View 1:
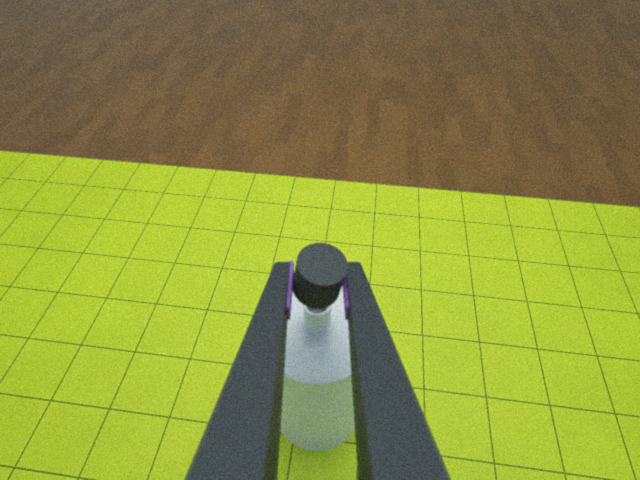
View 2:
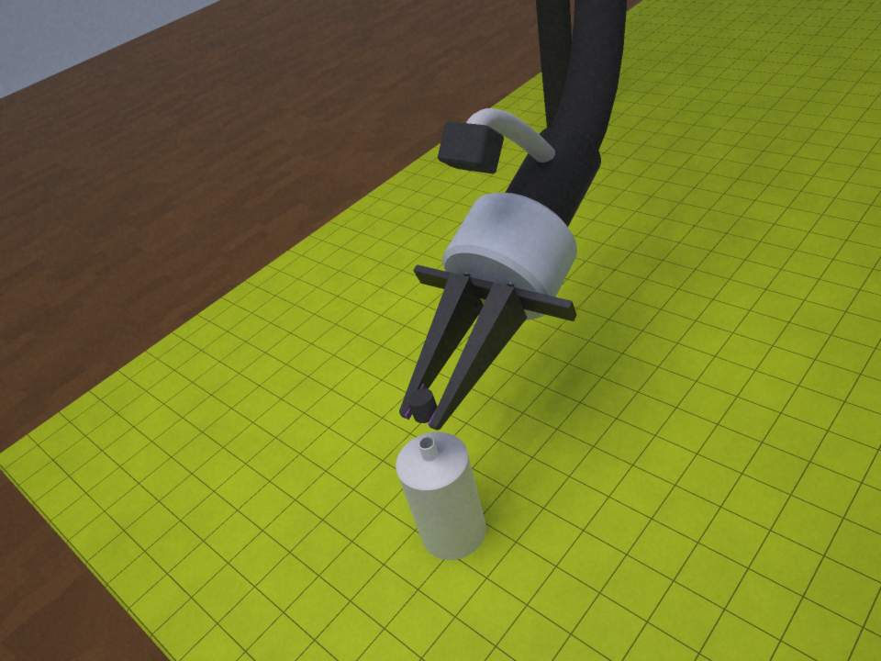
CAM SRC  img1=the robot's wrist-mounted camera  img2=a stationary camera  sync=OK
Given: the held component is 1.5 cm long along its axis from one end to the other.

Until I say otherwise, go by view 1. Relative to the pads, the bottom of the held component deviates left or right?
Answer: Left
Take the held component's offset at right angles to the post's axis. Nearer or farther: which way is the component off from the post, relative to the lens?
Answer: Nearer
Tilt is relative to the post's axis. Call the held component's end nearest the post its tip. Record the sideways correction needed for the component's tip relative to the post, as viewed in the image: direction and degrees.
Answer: Right, 8°
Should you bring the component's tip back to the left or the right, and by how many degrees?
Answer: The right, 8°
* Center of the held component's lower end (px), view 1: (316, 288)
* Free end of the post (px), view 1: (317, 303)
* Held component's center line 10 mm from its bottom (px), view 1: (320, 271)
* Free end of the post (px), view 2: (426, 442)
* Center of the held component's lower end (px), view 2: (426, 414)
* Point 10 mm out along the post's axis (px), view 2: (423, 432)
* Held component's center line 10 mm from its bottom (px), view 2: (422, 402)
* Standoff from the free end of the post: 20 mm
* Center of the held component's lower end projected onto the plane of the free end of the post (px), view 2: (432, 435)
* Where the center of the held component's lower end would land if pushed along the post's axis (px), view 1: (316, 319)
